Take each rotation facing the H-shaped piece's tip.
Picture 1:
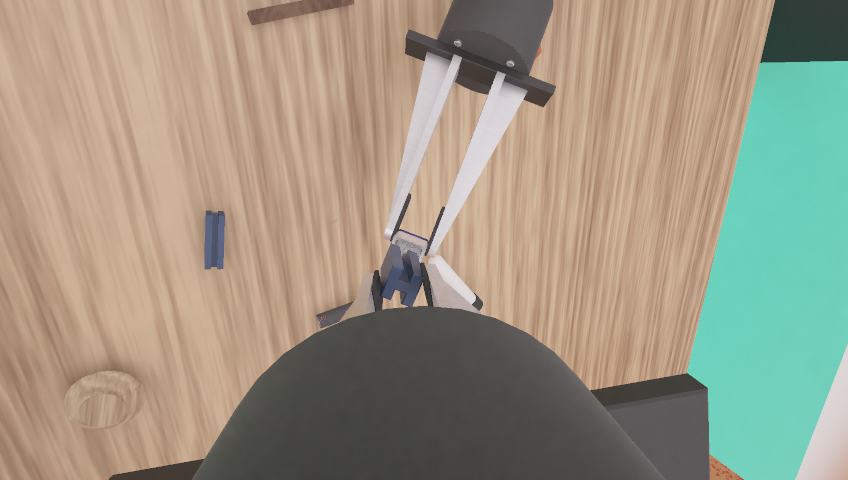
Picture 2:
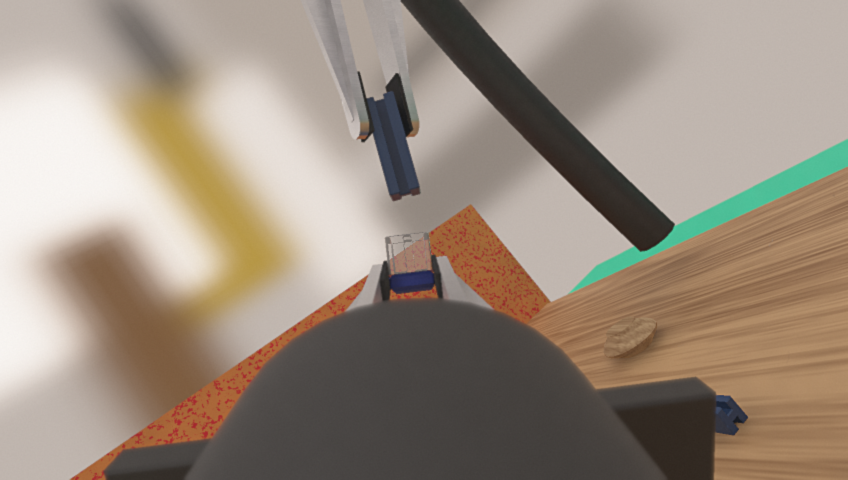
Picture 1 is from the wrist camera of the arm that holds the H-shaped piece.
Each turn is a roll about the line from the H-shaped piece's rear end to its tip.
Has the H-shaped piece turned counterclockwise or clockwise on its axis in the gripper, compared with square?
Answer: counterclockwise
